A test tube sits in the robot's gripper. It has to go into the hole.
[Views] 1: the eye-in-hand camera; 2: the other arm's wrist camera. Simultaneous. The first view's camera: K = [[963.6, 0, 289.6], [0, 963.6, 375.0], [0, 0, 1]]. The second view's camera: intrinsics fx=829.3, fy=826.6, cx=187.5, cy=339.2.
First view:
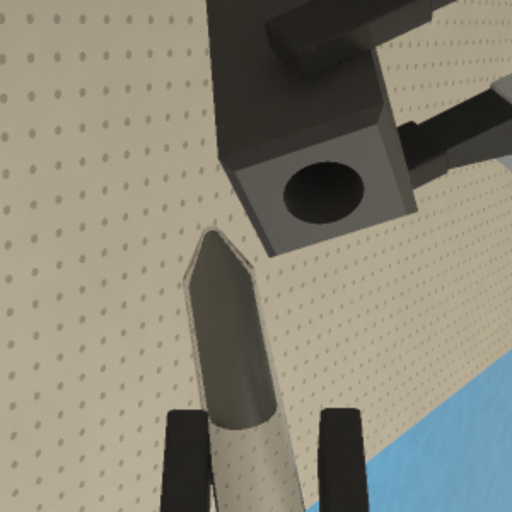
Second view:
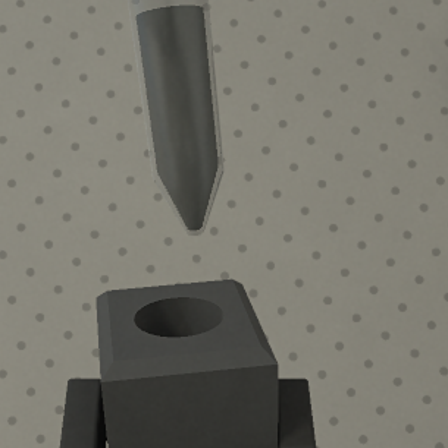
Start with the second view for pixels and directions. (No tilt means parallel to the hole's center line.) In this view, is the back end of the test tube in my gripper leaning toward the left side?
Yes
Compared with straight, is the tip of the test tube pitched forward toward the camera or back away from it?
The tip is pitched back away from the camera.
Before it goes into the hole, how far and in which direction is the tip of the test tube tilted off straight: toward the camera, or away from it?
4° away from the camera
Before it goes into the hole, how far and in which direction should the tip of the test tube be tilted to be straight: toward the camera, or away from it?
4° toward the camera
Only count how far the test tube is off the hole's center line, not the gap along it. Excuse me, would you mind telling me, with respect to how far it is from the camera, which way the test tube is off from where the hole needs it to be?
Too far from the camera
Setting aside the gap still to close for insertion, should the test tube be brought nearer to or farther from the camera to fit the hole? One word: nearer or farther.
nearer
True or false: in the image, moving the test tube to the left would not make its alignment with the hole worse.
True
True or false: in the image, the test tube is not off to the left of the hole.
True
